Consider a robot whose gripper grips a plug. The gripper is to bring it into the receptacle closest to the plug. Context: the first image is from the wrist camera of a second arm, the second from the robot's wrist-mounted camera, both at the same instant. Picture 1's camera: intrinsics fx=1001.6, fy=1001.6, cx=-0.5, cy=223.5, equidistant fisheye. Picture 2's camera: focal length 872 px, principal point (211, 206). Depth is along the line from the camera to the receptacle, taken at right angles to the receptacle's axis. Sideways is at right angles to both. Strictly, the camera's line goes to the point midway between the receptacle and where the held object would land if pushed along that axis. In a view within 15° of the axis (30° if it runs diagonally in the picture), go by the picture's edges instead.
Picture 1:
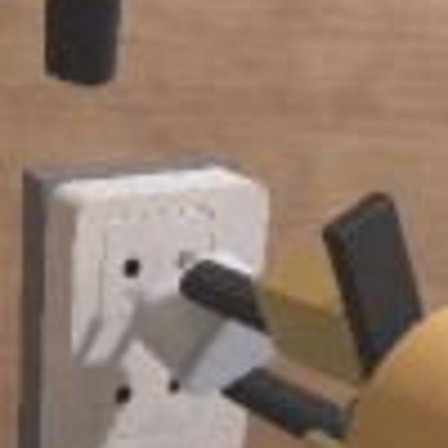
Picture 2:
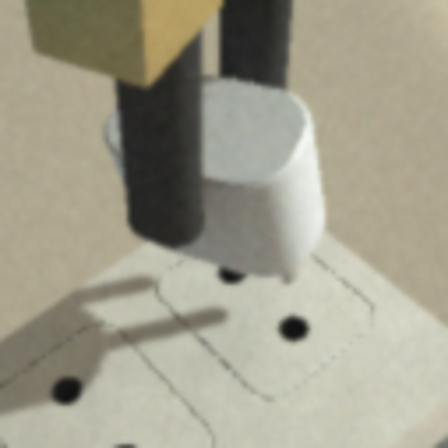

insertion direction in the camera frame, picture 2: [0.08, 0.67, 0.74]
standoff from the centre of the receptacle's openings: 8 mm
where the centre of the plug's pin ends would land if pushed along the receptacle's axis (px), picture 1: (145, 266)
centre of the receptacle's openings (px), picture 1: (159, 264)
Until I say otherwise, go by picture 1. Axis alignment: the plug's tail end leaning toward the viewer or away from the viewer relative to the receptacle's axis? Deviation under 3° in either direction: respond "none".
away
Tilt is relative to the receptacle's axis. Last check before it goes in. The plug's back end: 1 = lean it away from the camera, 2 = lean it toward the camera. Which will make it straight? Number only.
2
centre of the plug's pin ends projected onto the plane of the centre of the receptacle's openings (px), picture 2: (246, 285)
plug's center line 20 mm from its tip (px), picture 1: (194, 306)
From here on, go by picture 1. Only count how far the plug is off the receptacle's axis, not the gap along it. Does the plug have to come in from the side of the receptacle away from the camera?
No
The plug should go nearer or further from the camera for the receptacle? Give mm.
Further, 4 mm.
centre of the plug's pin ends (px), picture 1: (158, 274)
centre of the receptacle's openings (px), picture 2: (262, 299)
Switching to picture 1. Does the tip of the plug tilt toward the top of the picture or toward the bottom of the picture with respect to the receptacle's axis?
up
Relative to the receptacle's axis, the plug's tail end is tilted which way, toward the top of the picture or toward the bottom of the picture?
down
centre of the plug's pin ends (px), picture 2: (244, 263)
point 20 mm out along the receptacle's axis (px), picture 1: (195, 286)
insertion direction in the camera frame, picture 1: [-0.38, -0.28, 0.88]
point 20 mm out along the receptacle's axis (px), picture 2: (257, 236)
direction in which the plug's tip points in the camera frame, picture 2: [0.19, 0.59, 0.78]
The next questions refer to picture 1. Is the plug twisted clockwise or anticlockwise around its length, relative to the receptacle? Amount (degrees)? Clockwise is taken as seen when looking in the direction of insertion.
24.3° anticlockwise
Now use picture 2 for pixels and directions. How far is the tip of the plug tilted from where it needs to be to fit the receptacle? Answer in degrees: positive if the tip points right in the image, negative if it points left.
+6.3°
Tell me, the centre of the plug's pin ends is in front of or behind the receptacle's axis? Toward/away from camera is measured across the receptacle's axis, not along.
behind
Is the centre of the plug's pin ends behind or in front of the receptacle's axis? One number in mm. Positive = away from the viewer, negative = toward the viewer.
+4
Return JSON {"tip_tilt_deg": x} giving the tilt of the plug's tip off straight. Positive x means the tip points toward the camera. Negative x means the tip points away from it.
{"tip_tilt_deg": -4.6}
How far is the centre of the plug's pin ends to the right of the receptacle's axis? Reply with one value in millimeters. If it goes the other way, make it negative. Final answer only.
-3
